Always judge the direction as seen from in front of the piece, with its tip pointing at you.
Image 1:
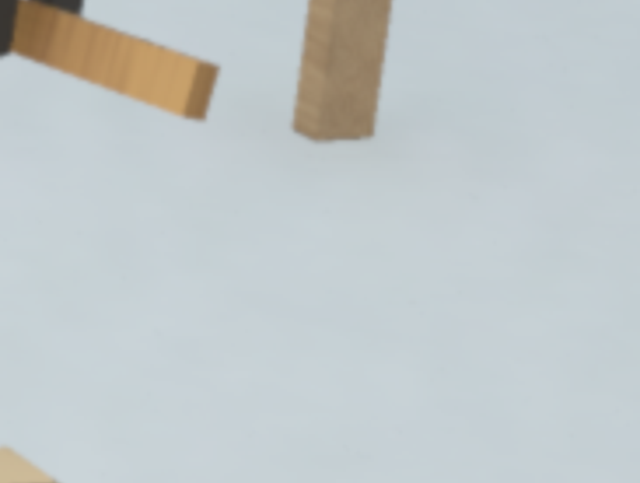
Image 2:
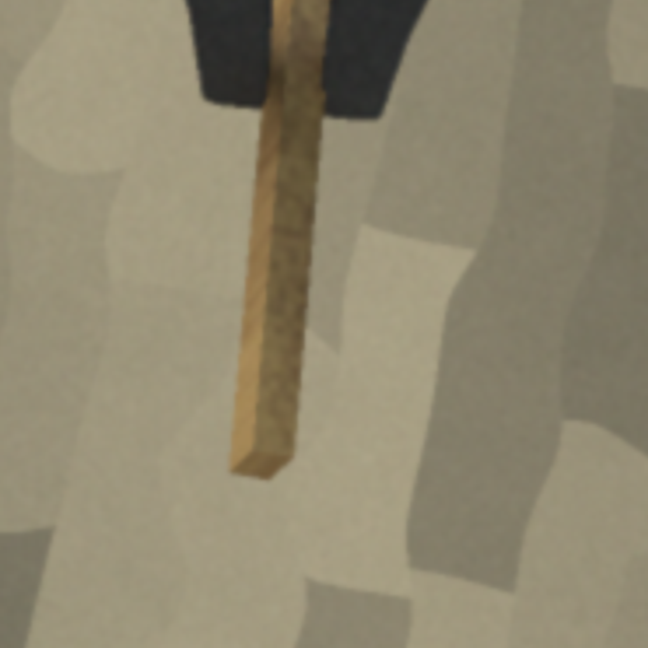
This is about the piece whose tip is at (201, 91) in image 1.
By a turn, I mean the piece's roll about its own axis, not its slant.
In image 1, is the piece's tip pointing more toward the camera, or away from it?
Toward
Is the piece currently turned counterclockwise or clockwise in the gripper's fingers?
Clockwise
